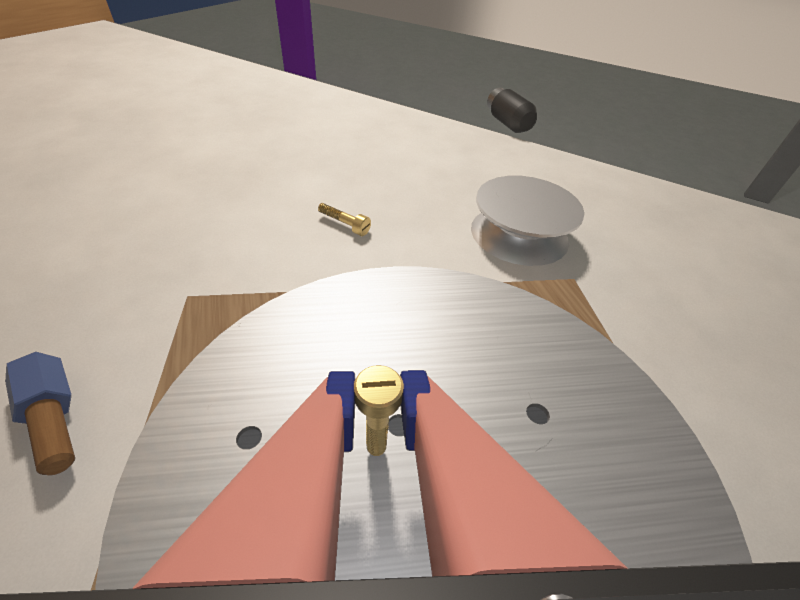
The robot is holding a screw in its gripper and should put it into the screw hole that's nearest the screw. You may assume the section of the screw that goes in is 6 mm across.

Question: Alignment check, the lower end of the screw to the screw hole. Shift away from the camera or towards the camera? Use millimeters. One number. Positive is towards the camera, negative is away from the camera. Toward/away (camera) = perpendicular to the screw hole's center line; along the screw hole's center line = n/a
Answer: -8.6
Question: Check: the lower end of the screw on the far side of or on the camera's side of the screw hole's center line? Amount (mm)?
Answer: Camera's side, 8.6 mm
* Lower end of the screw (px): (376, 446)
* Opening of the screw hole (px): (399, 425)
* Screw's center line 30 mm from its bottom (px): (378, 390)
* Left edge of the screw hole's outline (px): (387, 424)
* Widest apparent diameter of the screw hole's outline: 24 px
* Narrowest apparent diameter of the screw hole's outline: 22 px
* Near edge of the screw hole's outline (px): (398, 436)
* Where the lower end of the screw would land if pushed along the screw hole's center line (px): (376, 450)
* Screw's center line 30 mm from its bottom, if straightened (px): (378, 390)
